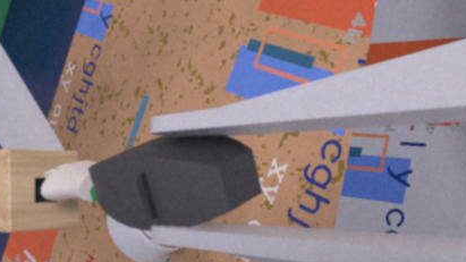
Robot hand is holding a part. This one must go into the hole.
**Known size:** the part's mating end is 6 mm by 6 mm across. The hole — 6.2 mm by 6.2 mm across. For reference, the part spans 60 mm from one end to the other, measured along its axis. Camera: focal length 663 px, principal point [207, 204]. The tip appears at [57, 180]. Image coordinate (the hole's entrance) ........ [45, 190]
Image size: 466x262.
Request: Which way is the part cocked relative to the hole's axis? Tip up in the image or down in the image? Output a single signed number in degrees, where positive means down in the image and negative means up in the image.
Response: 0
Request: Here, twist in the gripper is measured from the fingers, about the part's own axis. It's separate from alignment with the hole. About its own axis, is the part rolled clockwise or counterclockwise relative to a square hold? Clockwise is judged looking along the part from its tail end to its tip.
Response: counterclockwise
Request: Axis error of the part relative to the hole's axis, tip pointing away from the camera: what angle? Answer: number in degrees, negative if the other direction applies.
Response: 1
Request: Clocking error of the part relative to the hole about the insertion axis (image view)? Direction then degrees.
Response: CCW 20 deg
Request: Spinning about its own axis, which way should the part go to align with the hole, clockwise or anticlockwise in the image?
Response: It should go clockwise.
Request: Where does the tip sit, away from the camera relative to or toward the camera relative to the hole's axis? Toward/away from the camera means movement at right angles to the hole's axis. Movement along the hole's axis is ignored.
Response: toward
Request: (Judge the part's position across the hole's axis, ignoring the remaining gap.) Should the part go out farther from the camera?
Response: Yes
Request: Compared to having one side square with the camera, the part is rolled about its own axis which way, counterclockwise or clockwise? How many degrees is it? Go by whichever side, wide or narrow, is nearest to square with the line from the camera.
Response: counterclockwise, 20 deg
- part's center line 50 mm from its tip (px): [200, 179]
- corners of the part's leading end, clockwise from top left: [43, 172], [63, 164], [71, 187], [51, 196]
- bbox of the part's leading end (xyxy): [43, 164, 71, 196]
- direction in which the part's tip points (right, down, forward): [-0.70, -0.03, 0.71]
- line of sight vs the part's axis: 32 deg
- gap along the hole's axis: 7 mm
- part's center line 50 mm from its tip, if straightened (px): [204, 178]
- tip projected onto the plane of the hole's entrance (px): [41, 180]
